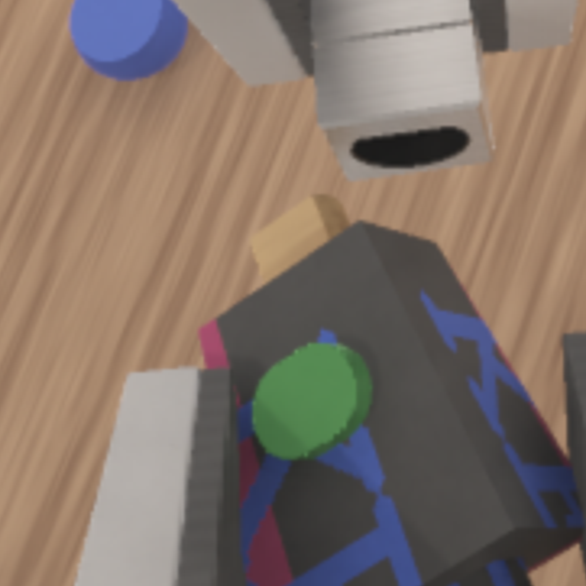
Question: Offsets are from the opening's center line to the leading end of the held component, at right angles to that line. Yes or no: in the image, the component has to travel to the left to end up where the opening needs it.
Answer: No
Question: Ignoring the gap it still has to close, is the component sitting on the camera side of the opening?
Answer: No
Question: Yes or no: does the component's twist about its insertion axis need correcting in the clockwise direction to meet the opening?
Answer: Yes
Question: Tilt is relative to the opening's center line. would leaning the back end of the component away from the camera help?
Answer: yes
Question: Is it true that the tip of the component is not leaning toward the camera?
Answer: Yes
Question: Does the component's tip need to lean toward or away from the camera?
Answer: It needs to lean toward the camera.
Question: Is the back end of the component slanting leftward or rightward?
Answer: It slants rightward.
